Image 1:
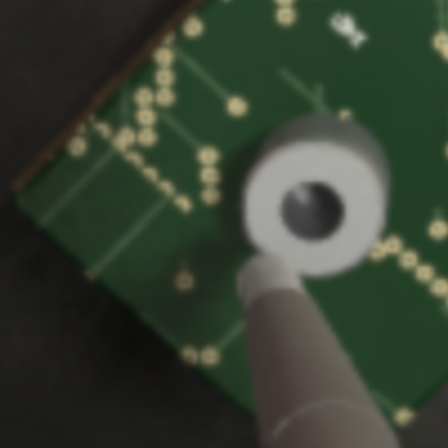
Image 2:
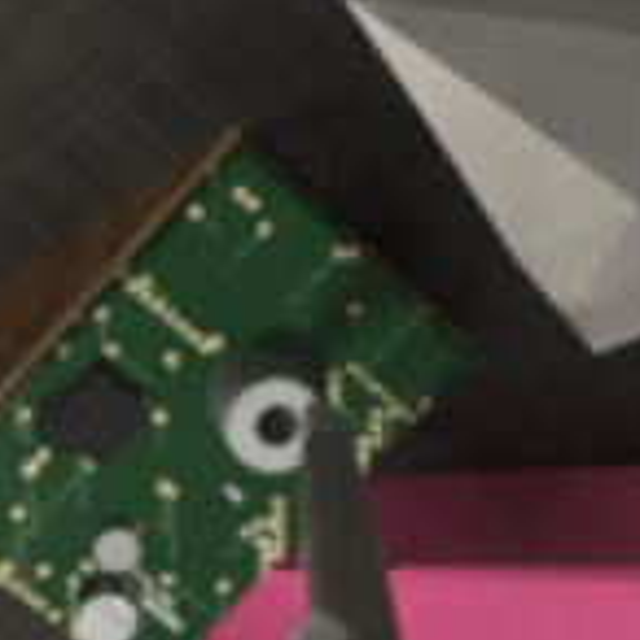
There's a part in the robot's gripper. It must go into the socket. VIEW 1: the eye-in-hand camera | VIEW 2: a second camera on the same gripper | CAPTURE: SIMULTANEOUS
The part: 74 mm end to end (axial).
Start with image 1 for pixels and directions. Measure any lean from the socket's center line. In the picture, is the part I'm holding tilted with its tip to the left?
Yes
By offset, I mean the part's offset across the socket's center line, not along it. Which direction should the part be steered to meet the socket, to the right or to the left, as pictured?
It should be steered to the right.
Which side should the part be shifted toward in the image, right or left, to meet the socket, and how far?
Right, 1.7 mm
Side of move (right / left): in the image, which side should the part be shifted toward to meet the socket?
Right
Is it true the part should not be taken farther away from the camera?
Yes
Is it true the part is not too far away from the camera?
No
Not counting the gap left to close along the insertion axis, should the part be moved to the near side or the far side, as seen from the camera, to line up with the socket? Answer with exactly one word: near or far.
near
